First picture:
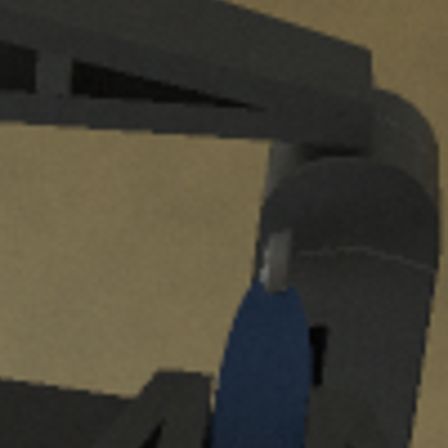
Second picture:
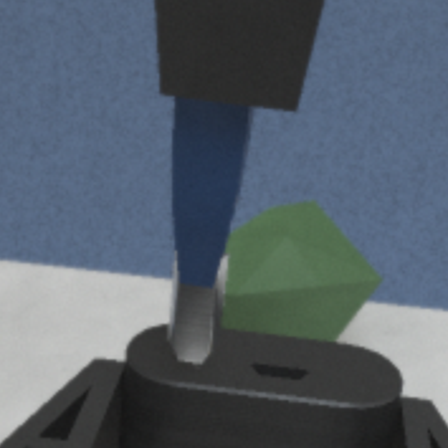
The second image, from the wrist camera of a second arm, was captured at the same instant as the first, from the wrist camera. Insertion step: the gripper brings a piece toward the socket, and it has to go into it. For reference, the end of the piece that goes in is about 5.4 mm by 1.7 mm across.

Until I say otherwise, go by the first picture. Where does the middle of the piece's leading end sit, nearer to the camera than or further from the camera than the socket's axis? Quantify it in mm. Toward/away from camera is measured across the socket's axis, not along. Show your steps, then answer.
The first picture: tip at [277, 252], socket at [309, 358]
The second picture: tip at [190, 359], socket at [279, 372]
Let g be the gap along the axis, d the offset away from the first picture's camera, and s the offset to the right in the first picture
s ≈ -3.2 mm
In the first picture it looks -7.6 mm out along the axis: 0.44 g + 0.9 d + 0.02 s = -7.6
In the second picture it looks 0.1 mm out along the axis: 0.87 g + 0.02 d + 0.49 s = 0.1
Solving: g = 2.1 mm, d = -9.4 mm
So: Nearer, 9.4 mm

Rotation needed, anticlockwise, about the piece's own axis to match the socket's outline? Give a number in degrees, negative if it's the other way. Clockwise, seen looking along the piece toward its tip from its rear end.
3

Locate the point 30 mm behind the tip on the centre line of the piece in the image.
[253, 445]

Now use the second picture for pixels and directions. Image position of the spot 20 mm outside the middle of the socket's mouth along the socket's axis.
[302, 199]

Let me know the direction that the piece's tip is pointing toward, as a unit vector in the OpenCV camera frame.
[-0.12, 0.88, 0.45]

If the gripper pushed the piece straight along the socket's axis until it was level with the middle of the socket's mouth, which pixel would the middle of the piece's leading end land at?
[188, 376]

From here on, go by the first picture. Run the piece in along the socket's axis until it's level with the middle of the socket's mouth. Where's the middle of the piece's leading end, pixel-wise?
[278, 241]
